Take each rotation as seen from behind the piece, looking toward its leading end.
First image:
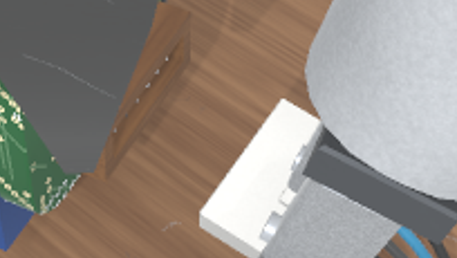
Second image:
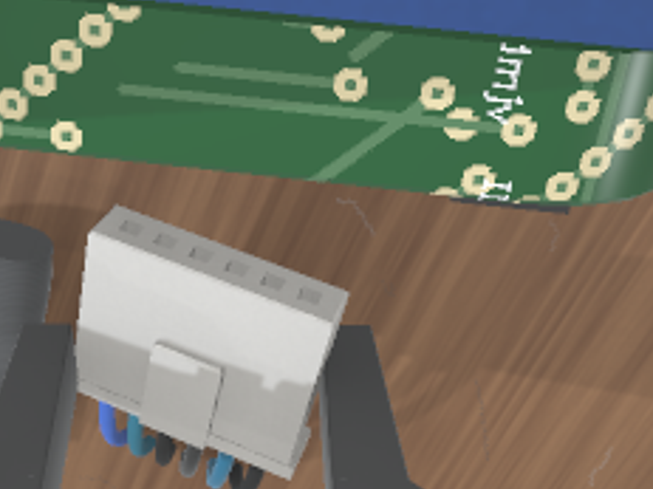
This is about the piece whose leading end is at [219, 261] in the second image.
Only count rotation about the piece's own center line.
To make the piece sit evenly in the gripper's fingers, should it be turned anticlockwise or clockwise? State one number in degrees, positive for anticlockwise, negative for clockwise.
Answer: -20
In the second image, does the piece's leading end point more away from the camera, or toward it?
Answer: toward
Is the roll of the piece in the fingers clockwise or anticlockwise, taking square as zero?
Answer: anticlockwise
